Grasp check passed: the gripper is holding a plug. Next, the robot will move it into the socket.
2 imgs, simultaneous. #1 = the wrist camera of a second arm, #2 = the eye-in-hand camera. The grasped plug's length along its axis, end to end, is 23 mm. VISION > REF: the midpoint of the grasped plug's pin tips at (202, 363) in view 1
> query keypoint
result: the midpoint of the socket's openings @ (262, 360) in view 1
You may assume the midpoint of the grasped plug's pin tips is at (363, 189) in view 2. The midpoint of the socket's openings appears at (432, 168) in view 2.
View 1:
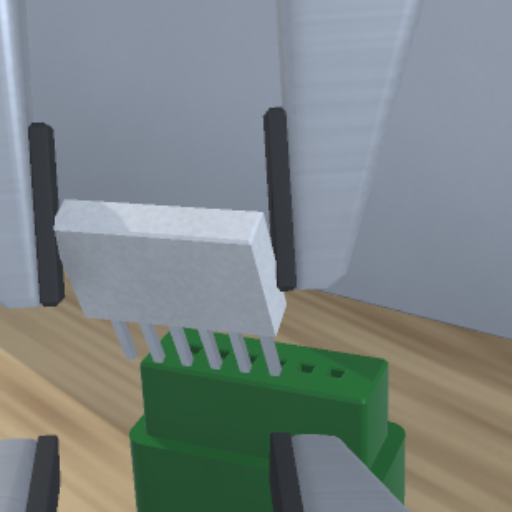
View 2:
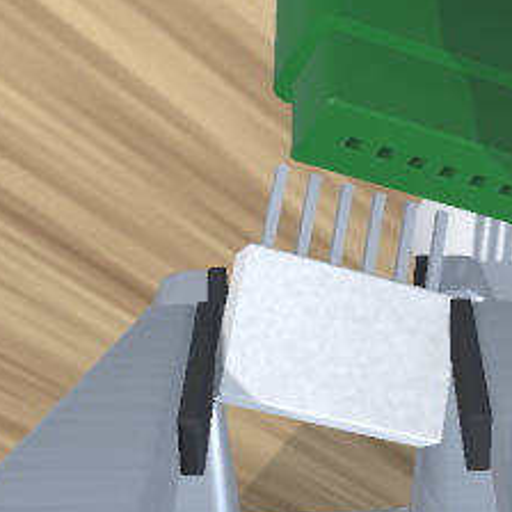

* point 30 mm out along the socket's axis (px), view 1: (252, 112)
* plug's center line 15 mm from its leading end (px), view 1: (171, 274)
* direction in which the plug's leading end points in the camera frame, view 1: [0.22, 0.69, 0.69]
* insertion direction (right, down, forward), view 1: [0.06, 0.91, 0.42]
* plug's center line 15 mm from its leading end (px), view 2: (339, 335)
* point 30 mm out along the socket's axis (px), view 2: (453, 440)
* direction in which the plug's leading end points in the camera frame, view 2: [0.15, -0.90, 0.40]
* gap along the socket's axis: 1.1 mm
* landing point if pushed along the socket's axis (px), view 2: (363, 181)
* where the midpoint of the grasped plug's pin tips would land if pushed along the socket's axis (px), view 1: (202, 372)
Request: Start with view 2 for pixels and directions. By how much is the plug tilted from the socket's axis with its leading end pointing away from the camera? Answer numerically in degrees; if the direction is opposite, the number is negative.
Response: -19.1
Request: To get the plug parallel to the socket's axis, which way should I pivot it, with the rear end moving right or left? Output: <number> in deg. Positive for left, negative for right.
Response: -11.1
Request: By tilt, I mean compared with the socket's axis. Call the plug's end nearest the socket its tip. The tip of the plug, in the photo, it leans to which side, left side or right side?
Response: right
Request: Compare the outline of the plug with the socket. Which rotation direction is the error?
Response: Counterclockwise
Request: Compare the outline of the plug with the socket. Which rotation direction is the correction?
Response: Clockwise
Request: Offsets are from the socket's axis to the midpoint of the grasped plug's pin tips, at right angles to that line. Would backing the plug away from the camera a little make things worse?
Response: Yes
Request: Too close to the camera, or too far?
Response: Too far.
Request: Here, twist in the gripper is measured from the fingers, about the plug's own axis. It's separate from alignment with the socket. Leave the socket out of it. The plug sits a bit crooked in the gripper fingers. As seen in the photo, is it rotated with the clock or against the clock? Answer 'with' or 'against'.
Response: with
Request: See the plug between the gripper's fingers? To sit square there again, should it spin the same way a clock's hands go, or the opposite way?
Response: It should spin the opposite way to a clock's hands, by 20.5°.
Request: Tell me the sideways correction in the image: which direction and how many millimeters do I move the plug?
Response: Right, 7.0 mm
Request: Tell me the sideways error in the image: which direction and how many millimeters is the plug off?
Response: Left, 7.0 mm
